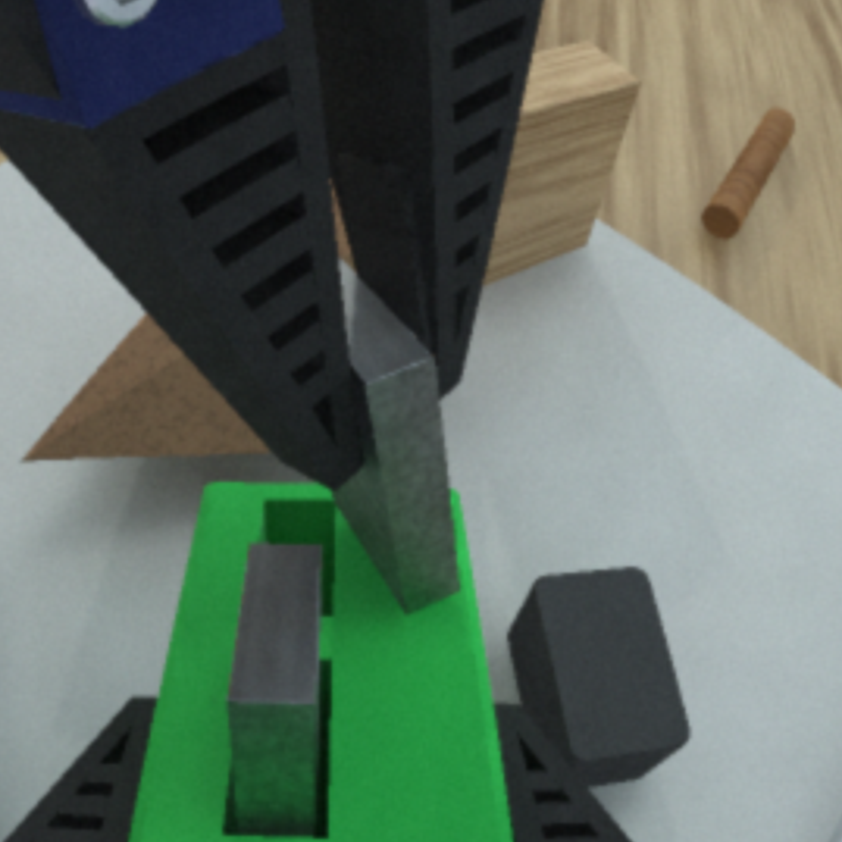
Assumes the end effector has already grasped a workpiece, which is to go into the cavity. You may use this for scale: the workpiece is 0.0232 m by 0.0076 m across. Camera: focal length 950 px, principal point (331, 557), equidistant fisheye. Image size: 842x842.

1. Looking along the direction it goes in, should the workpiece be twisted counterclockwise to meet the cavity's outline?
No.

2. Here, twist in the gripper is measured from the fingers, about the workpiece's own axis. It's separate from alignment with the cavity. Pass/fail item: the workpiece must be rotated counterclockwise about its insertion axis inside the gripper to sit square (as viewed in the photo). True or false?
True

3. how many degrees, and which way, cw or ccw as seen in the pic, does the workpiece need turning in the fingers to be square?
23° ccw

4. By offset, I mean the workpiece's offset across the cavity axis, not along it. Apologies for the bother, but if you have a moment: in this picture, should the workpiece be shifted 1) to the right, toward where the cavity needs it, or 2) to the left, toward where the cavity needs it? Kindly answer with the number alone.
2

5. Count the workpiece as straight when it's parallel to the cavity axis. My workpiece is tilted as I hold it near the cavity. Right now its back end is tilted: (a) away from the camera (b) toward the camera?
b

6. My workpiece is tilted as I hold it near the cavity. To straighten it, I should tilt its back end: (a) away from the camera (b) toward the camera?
a

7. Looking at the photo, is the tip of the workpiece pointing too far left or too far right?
It's pointing too far right.
